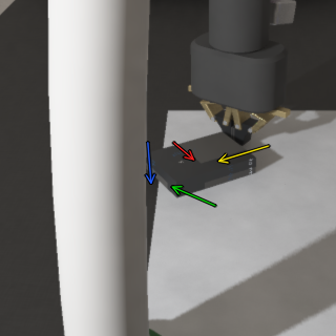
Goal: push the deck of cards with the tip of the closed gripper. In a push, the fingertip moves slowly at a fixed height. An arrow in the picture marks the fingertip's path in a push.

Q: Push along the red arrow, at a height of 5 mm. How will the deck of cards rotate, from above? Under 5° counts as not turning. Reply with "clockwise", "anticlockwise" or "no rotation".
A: no rotation
